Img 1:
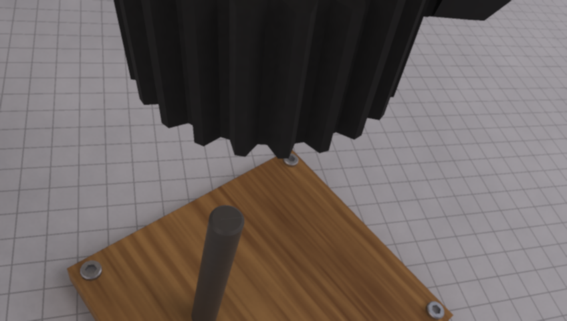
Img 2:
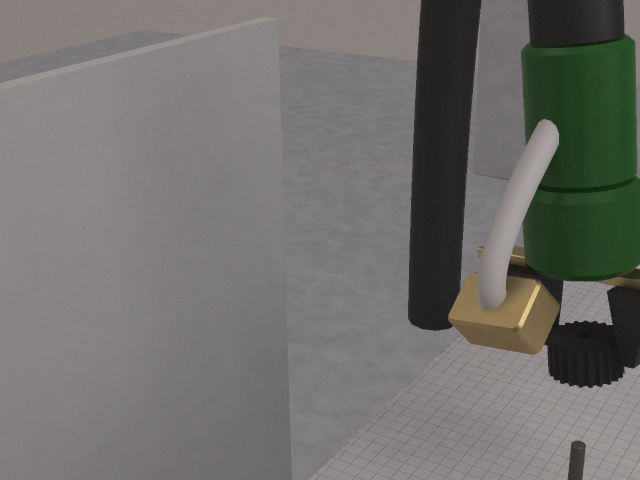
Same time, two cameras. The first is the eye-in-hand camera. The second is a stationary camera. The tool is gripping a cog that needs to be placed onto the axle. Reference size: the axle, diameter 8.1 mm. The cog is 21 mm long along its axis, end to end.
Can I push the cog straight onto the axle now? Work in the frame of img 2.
Not yet. Swing the cog's rear end 7 deg right and 3 deg toward the camera, pivoting on its lower end. Then guide it straight on.
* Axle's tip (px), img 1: [227, 218]
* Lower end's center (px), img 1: [266, 54]
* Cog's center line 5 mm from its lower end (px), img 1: [268, 27]
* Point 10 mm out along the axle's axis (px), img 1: [233, 193]
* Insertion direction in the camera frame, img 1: [-0.21, 0.62, 0.76]
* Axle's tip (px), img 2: [578, 443]
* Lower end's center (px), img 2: [586, 371]
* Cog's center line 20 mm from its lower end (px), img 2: [585, 337]
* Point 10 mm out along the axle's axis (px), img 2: [580, 428]
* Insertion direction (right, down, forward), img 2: [0.01, 0.93, 0.38]
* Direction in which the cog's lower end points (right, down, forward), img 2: [0.11, 0.95, 0.30]
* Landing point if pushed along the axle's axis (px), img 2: [578, 443]
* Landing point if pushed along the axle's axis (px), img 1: [227, 218]
